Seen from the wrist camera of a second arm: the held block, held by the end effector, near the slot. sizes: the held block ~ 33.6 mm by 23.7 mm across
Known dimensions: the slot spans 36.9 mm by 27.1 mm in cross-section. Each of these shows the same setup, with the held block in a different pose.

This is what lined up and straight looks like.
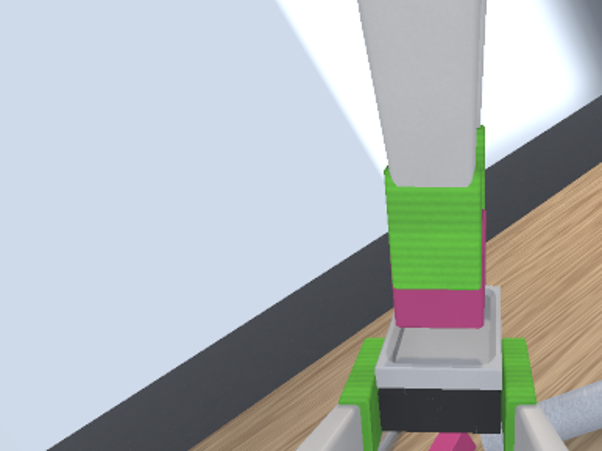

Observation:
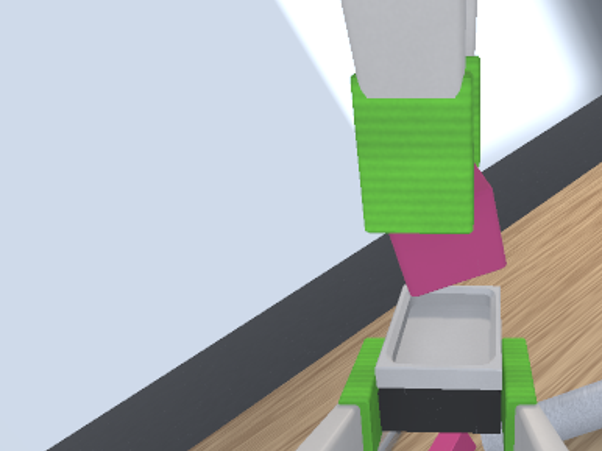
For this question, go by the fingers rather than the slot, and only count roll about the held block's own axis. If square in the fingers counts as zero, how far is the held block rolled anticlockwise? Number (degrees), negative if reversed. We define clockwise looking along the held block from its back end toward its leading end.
+16
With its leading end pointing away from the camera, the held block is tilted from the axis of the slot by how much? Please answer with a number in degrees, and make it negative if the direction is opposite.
+10
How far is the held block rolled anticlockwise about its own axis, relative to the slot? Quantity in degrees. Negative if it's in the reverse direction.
+17
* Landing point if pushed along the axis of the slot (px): (448, 341)

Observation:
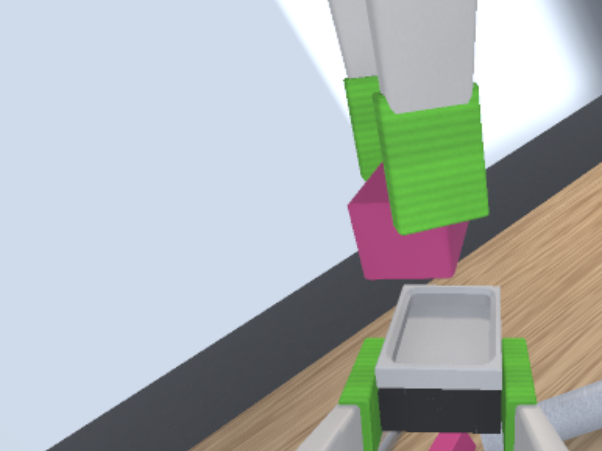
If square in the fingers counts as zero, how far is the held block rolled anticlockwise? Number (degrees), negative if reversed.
-29
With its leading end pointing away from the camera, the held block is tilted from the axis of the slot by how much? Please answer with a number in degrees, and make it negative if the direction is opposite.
+4
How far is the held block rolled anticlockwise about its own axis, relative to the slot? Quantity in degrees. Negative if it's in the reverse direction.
-5
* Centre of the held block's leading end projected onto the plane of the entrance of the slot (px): (425, 320)

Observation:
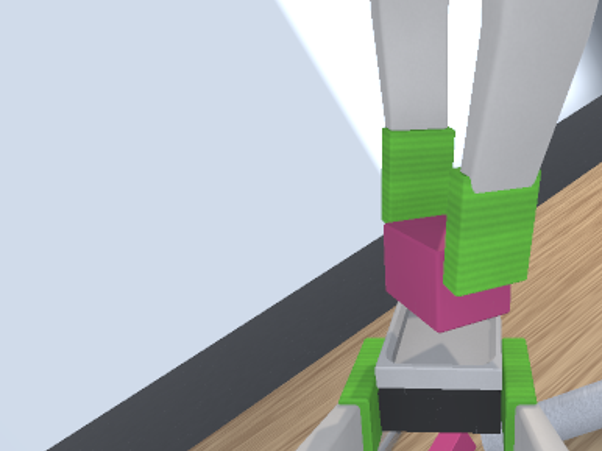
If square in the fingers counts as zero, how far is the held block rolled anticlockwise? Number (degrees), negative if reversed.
+3
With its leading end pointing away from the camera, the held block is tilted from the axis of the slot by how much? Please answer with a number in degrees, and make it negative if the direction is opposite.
-8
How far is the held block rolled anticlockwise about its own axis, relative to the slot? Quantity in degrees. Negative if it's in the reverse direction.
+36
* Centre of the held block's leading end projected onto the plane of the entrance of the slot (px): (445, 325)

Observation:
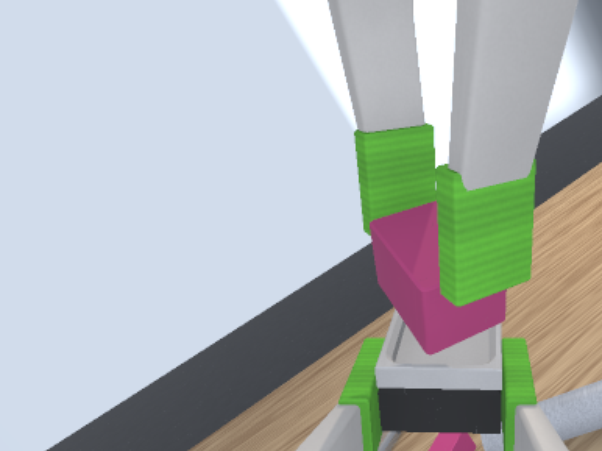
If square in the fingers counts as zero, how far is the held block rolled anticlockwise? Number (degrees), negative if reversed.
-4
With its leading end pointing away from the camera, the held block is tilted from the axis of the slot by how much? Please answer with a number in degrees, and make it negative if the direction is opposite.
+11
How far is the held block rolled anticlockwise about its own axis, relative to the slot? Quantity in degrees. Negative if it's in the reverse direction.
+33
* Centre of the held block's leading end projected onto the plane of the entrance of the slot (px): (440, 335)

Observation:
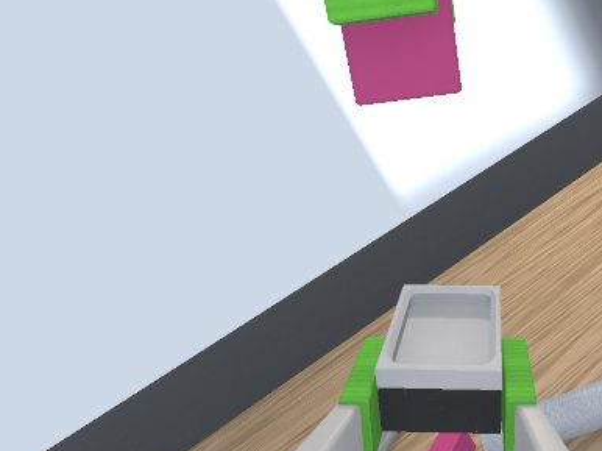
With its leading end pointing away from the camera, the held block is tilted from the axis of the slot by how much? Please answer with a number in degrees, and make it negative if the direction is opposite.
-4
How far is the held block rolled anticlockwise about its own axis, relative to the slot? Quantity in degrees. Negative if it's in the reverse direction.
+7
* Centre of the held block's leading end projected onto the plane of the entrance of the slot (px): (424, 320)

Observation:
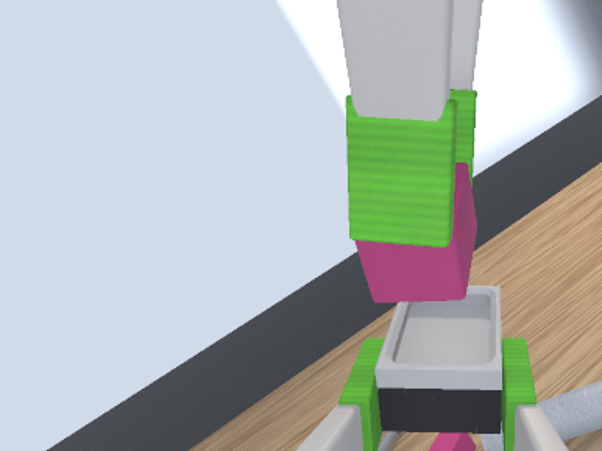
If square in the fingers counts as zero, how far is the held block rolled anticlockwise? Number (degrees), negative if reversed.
-2
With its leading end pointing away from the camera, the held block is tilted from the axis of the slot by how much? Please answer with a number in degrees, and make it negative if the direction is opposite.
+9
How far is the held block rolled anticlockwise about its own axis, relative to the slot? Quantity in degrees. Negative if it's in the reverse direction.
-4
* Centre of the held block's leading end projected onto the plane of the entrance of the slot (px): (433, 331)

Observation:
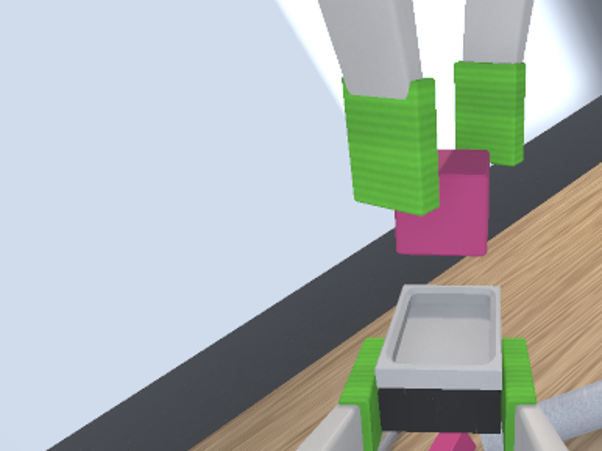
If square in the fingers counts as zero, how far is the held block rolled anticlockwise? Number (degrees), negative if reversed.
+28
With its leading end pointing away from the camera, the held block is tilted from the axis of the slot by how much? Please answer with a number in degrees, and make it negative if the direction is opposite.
-3
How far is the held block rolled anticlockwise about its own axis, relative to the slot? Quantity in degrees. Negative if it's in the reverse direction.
0
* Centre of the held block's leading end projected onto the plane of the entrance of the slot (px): (449, 312)
